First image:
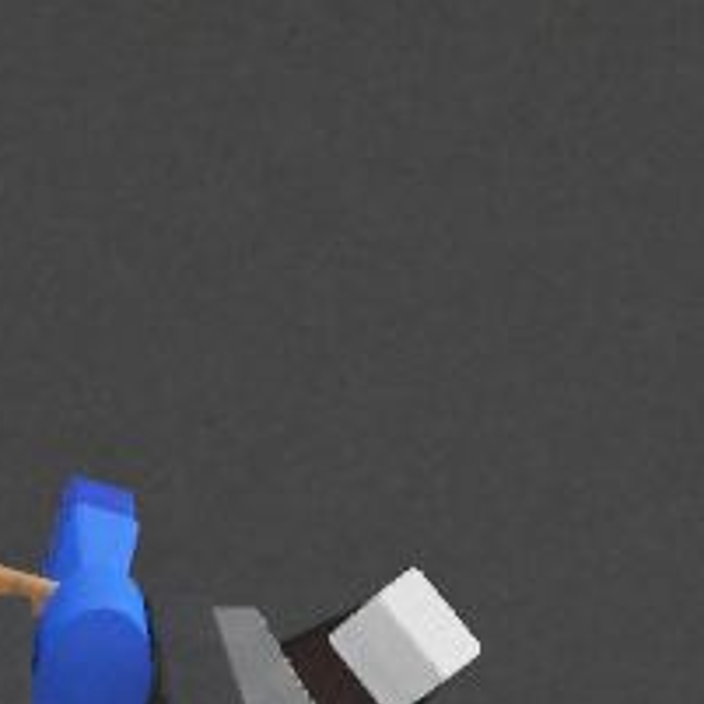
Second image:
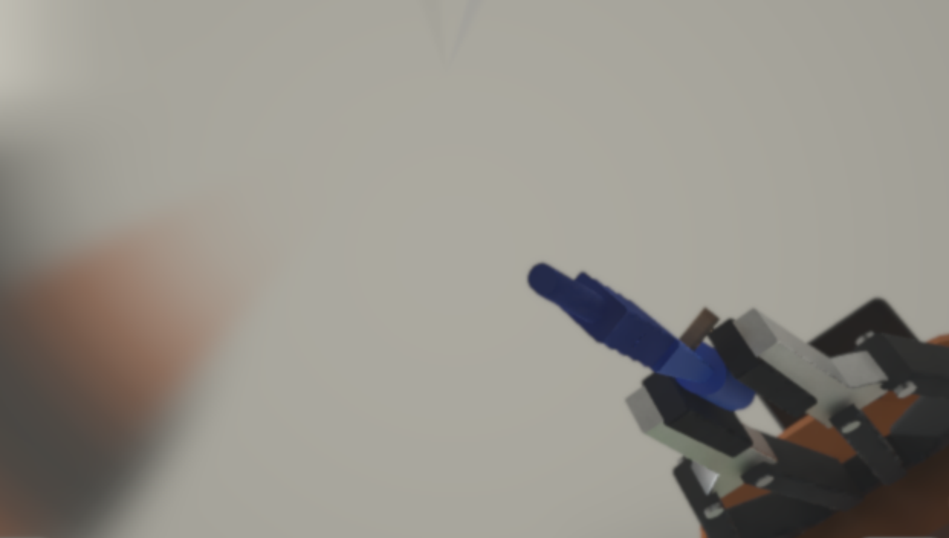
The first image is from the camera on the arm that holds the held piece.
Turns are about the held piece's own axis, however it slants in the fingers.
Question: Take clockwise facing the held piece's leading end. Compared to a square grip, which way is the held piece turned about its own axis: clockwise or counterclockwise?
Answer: Counterclockwise
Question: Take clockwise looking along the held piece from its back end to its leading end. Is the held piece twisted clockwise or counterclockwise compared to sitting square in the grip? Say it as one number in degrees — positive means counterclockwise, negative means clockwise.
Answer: -16
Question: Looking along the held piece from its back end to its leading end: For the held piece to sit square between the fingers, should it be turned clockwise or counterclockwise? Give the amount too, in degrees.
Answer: Counterclockwise, 16°
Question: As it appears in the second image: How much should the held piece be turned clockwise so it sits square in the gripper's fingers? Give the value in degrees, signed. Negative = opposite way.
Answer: +16
